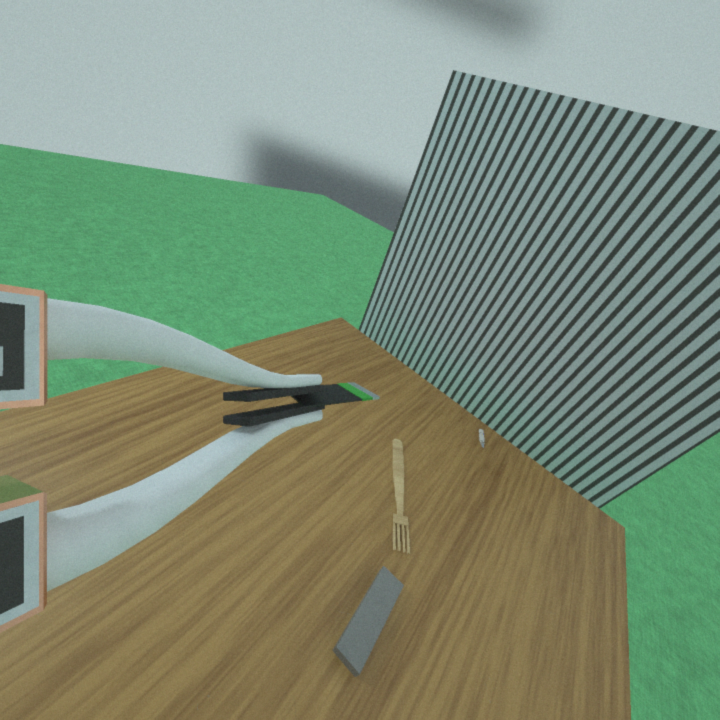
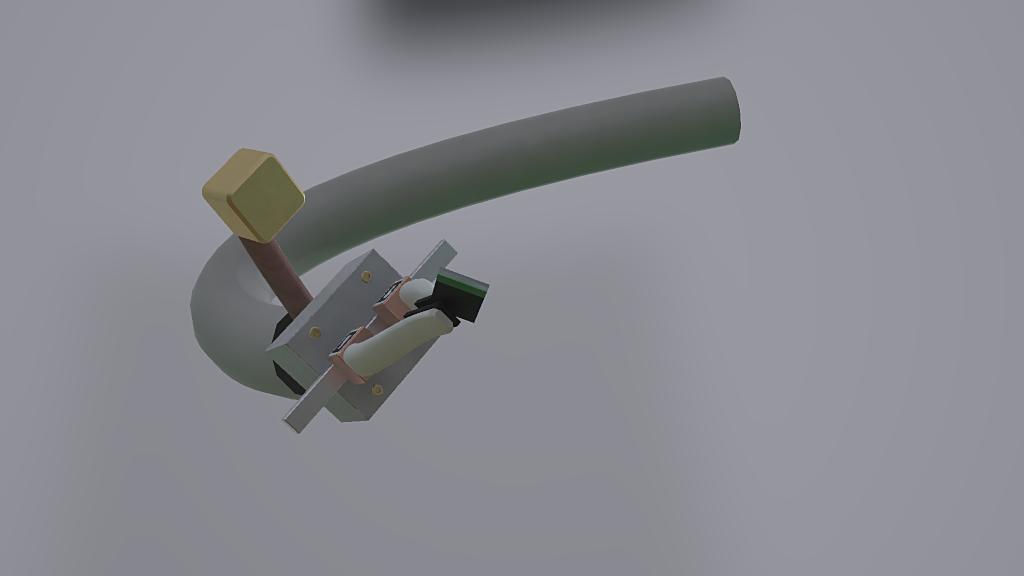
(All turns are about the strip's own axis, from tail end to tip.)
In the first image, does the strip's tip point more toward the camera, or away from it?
away
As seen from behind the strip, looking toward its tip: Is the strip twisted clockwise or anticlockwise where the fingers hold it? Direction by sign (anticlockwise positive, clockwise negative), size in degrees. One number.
-19
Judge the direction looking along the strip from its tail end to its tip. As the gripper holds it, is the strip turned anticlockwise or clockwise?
clockwise
